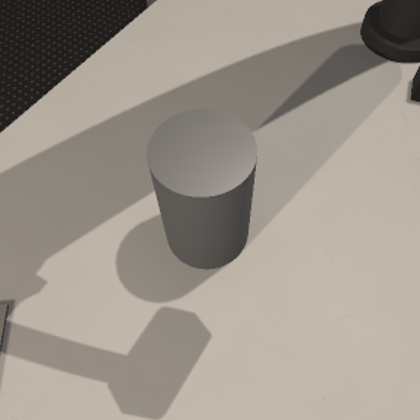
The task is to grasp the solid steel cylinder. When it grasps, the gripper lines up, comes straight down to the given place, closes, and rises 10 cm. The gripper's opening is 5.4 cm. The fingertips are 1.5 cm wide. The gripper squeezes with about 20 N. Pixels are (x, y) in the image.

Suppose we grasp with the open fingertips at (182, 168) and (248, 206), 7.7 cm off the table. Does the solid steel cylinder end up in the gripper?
No.
